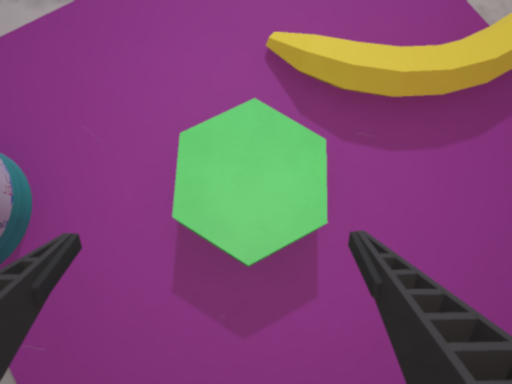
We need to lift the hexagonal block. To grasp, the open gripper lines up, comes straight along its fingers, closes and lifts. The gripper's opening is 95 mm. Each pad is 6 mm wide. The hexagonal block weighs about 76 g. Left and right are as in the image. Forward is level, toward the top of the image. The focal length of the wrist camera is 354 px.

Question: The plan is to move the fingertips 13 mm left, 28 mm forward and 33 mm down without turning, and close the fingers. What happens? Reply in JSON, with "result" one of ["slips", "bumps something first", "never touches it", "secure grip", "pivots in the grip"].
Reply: {"result": "bumps something first"}

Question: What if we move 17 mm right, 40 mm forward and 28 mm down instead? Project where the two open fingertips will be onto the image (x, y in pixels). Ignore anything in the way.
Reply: (155, 159) and (360, 159)
